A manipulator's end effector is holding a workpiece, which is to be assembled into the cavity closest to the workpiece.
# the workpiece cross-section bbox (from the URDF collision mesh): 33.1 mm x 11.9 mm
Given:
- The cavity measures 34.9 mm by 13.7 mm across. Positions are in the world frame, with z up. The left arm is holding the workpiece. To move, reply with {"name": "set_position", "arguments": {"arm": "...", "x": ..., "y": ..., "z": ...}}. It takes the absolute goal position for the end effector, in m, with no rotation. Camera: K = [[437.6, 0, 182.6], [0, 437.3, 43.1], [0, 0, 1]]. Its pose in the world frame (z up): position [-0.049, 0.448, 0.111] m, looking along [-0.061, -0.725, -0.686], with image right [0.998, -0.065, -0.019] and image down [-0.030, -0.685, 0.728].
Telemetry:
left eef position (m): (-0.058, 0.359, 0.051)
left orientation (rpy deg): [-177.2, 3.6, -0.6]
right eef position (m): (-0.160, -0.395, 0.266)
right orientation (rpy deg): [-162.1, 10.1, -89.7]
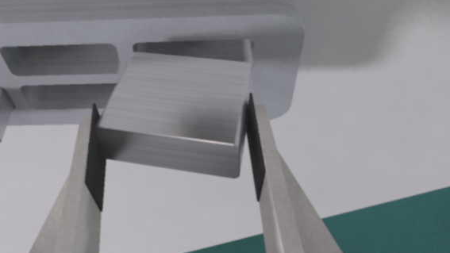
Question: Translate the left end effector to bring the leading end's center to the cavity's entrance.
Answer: {"name": "set_position", "arguments": {"arm": "left", "x": -0.058, "y": 0.355, "z": 0.041}}
